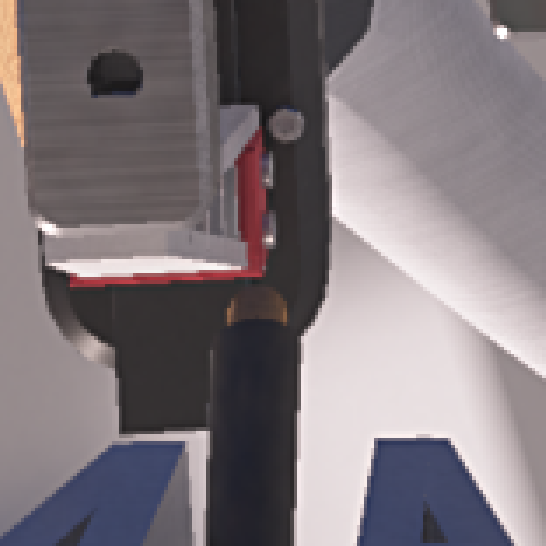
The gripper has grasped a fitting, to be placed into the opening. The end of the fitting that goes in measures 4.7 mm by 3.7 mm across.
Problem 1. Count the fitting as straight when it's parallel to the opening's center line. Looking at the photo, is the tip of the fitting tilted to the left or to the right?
To the left.

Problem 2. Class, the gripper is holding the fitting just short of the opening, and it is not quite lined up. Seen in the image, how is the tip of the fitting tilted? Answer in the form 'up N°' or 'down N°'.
up 3°

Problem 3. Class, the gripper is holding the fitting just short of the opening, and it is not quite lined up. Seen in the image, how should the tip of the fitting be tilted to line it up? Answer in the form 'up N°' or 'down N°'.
down 3°

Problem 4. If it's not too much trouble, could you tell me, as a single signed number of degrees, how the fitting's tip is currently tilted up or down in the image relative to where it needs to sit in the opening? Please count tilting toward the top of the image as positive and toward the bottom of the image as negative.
+3°

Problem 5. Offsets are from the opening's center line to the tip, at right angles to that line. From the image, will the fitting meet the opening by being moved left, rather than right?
Yes

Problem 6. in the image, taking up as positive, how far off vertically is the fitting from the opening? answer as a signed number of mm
-16.0 mm

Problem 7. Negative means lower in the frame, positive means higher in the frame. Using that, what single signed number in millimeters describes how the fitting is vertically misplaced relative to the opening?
-16.0 mm

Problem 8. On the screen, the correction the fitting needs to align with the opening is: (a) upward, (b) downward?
(a) upward
